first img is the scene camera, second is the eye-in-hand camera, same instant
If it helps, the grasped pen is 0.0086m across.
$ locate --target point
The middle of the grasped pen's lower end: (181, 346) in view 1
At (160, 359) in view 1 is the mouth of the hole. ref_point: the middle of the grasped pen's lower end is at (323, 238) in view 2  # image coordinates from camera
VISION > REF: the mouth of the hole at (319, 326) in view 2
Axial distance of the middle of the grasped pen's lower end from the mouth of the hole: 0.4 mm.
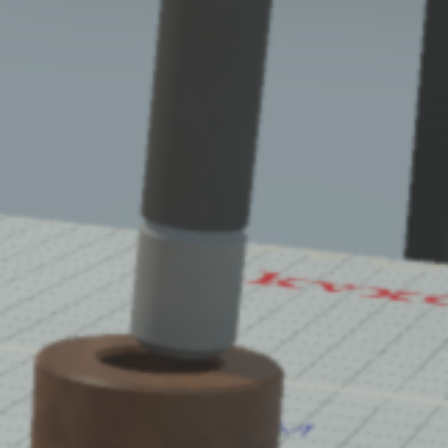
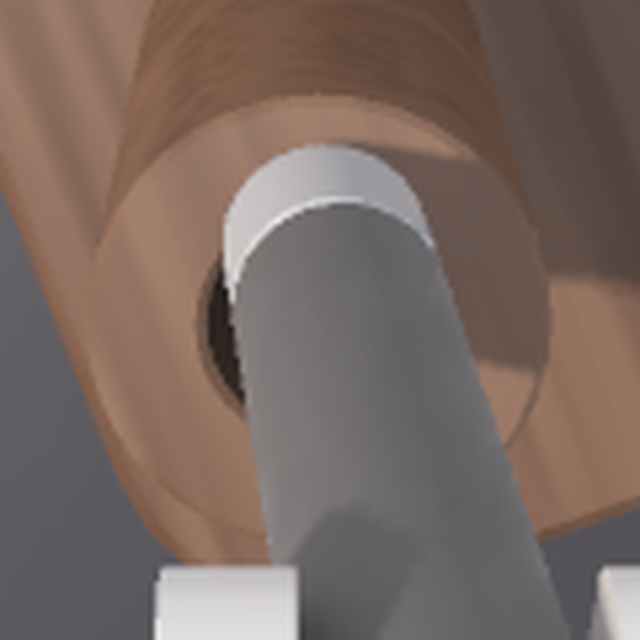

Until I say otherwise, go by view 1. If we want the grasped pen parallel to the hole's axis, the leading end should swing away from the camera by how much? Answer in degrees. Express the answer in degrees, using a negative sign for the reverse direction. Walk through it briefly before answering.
If it were straight, the grasped pen would be seen about 78° from end-on
It's seen about 74° from end-on
Its rear end leans 78 - 74 = 4° closer to the camera, so its leading end points farther from the camera
=> -4

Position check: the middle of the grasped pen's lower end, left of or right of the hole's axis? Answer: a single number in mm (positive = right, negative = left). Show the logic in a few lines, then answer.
Leading end at (181, 346), hole at (160, 359)
Gap along the axis ≈ 0.4 mm
Pushed straight in, it lands at (181, 351)
Its miss has a component of 21.0 px right
Scale that way ≈ 12.63 px/mm
Offset = 21.0 / 12.63 = 1.7 mm
=> +1.7

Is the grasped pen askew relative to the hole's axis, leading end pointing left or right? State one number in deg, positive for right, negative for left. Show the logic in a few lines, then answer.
Leading end at (181, 346)
20 mm back along its center line: (206, 99)
If it were straight, that would be at (197, 95)
The difference has a component of 8.8 px right
At about 12.88 px/mm, that's 8.8 / 12.88 = 0.7 mm
Its rear end leans asin(0.7 / 20) = 2° that way, so its leading end points left
=> -2

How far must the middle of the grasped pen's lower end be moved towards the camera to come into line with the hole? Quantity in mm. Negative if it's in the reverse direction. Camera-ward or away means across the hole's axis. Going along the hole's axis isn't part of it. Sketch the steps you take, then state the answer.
View 1: leading end at (181, 346), hole at (160, 359)
View 2: leading end at (323, 238), hole at (319, 326)
Let g be the gap along the axis, d the offset away from view 1's camera, and s the offset to the right in view 1
s ≈ 1.7 mm
In view 1 it looks 1.1 mm out along the axis: 0.98 g + 0.21 d = 1.1
In view 2 it looks -3.7 mm out along the axis: 0.24 g - 0.91 d - 0.35 s = -3.7
Solving: g = 0.4 mm, d = 3.5 mm
=> +3.5
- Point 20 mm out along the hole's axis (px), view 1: (175, 104)
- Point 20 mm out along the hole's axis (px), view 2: (323, 451)
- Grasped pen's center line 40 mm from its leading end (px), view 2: (403, 557)
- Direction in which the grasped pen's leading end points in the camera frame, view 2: [-0.06, -0.29, 0.96]
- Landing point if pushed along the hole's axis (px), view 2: (323, 236)

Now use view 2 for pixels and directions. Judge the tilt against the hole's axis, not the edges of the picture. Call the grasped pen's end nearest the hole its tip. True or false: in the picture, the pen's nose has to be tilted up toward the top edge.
False
